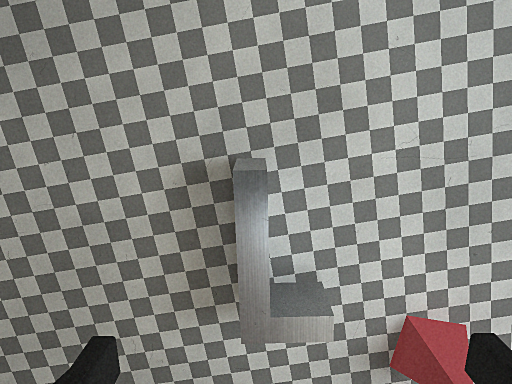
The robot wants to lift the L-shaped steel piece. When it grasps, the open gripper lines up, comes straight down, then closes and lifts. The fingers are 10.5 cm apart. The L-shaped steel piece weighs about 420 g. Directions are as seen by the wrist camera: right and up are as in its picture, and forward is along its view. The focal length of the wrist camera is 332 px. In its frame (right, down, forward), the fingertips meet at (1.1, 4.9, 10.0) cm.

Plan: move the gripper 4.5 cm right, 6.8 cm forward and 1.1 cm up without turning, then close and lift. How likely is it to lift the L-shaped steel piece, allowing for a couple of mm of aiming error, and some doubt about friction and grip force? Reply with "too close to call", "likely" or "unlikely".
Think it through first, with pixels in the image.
Open fingertips: (263, 267) and (471, 265)
Their height above the table: 1.7 cm
Way in: a finger hits the L-shaped steel piece at (249, 270).
Answer: unlikely

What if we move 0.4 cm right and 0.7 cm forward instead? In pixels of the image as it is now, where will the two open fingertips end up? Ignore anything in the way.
(139, 344) and (465, 342)
